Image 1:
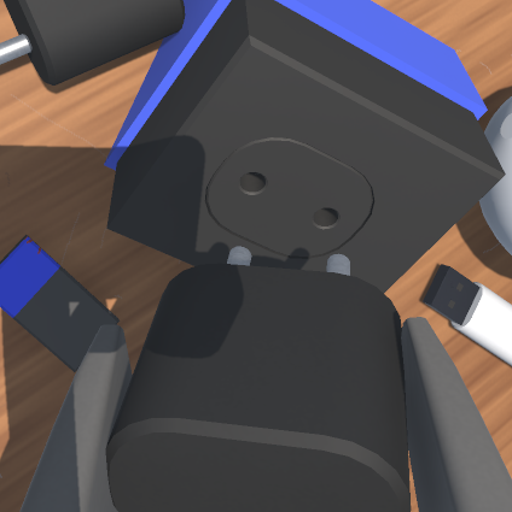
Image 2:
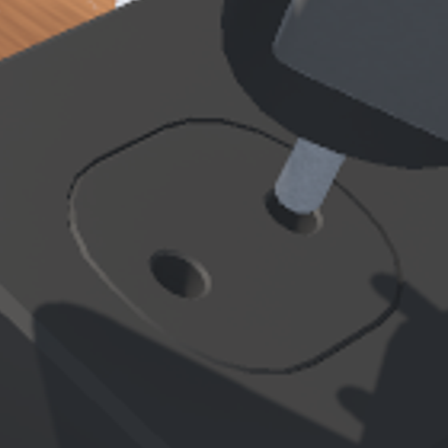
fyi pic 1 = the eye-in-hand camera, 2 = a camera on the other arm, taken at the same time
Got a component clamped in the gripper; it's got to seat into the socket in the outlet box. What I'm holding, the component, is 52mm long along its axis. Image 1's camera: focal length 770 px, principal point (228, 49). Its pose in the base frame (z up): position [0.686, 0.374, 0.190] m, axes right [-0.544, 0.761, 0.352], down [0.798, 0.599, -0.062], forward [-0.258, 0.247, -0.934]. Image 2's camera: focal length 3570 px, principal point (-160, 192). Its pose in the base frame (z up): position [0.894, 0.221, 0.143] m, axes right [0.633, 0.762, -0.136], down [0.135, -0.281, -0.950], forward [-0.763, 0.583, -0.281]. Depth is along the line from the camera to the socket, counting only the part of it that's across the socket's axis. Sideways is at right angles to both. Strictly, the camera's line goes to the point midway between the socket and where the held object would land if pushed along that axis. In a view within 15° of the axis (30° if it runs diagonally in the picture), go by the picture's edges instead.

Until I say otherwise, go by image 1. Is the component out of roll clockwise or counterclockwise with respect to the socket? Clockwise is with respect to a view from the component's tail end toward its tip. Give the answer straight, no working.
Counterclockwise
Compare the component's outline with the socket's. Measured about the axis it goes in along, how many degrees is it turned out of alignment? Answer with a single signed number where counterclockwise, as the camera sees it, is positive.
+35 degrees
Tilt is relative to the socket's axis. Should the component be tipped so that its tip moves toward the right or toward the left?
Its tip should move toward the left.
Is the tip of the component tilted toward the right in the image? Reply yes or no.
yes
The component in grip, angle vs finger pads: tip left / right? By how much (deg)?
Right, 9 degrees
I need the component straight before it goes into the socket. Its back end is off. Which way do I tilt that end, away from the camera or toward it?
Away from the camera.
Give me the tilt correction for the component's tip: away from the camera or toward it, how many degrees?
Toward the camera, 9°
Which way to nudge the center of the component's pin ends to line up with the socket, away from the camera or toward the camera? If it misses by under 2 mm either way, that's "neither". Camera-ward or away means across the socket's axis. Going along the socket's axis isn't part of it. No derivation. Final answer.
neither
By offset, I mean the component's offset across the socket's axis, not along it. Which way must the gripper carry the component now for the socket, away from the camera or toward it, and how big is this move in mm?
Away from the camera, 1.3 mm.
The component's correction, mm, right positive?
1.7 mm
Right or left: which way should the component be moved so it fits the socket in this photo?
right
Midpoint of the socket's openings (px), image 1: (290, 201)
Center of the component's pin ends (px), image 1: (289, 257)
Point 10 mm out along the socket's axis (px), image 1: (294, 234)
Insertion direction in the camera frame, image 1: [-0.03, -0.50, 0.86]
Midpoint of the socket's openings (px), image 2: (237, 241)
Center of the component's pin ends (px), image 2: (308, 118)
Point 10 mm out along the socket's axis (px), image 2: (284, 167)
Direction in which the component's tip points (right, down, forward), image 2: [-0.21, 0.60, 0.77]
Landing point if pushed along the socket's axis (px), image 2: (225, 249)
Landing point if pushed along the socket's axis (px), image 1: (281, 197)
